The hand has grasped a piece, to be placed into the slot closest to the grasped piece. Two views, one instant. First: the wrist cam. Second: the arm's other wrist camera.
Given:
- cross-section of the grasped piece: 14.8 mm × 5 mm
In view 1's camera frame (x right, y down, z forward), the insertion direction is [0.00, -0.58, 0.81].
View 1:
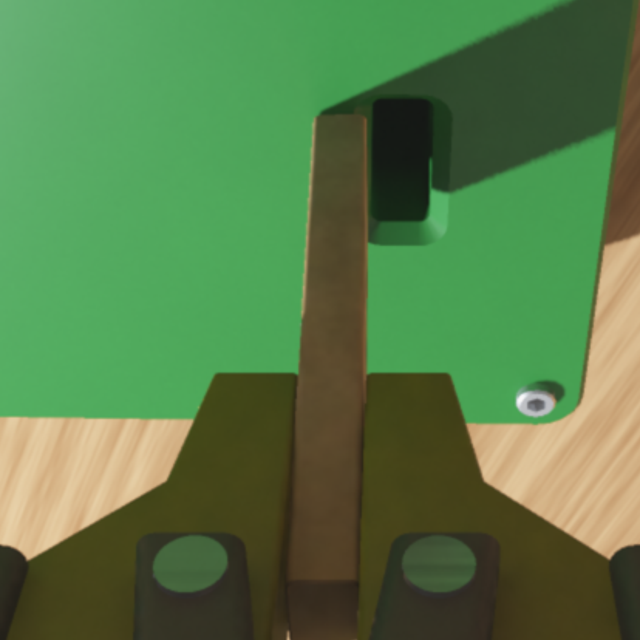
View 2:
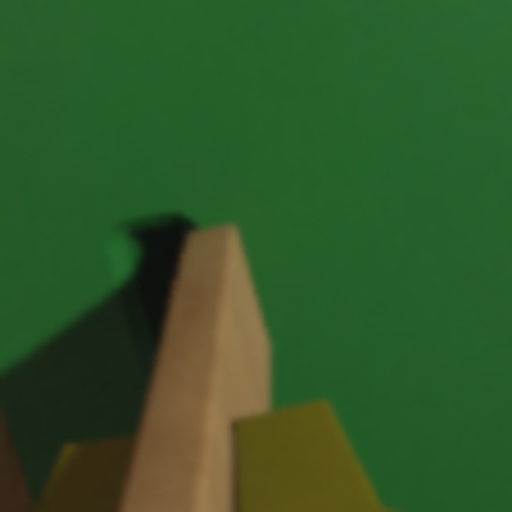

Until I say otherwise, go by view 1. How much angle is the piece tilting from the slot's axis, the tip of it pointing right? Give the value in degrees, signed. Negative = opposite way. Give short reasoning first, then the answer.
Tip at [341, 173]
30 mm back along its center line: [333, 417]
If it were straight, that would be at [327, 415]
The difference has a component of 5.8 px right
At about 12.49 px/mm, that's 5.8 / 12.49 = 0.5 mm
Its rear end leans asin(0.5 / 30) = 1° that way, so its tip points left
Answer: -1
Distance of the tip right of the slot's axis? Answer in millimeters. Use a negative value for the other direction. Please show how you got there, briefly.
Tip at [341, 173], slot at [401, 173]
Gap along the axis ≈ 0.2 mm
Pushed straight in, it lands at [341, 171]
Its miss has a component of 59.7 px left
Scale that way ≈ 10.21 px/mm
Offset = 59.7 / 10.21 = 5.8 mm
Answer: -5.8
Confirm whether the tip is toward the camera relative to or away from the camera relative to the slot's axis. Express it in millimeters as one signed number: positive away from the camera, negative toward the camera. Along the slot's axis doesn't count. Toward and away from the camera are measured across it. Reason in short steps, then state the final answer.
View 1: tip at [341, 173], slot at [401, 173]
View 2: tip at [228, 294], slot at [170, 302]
Let g be the gap along the axis, d the offset away from view 1's camera, and s the offset to the right in view 1
s ≈ -5.8 mm
In view 1 it looks 0.0 mm out along the axis: 0.65 g + 0.76 d + 0.03 s = 0.0
In view 2 it looks -1.9 mm out along the axis: 0.42 g - 0.84 d + 0.35 s = -1.9
Solving: g = 0.3 mm, d = 0.0 mm
Answer: 0.0
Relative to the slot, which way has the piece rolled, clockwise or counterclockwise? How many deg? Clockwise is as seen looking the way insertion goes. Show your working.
Across its tip, its midline runs from [316, 173] to [367, 172]
Matched to the slot, that would run from [316, 172] to [367, 173]
So it's rolled about 1° counterclockwise
Answer: counterclockwise, 1 deg
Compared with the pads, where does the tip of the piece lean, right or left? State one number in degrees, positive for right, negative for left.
-1
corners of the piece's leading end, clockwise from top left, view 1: [313, 113], [366, 113], [368, 228], [318, 229]
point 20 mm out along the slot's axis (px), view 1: [400, 323]
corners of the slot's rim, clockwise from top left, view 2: [120, 237], [181, 226], [219, 364], [159, 374]
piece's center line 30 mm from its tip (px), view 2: [211, 451]
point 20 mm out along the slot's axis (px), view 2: [151, 398]
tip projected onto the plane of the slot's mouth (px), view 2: [228, 293]
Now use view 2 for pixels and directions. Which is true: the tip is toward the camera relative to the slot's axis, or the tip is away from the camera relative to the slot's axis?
toward
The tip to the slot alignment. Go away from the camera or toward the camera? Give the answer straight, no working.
away
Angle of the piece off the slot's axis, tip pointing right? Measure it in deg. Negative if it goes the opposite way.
1
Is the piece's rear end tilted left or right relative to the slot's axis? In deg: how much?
left, 1 deg
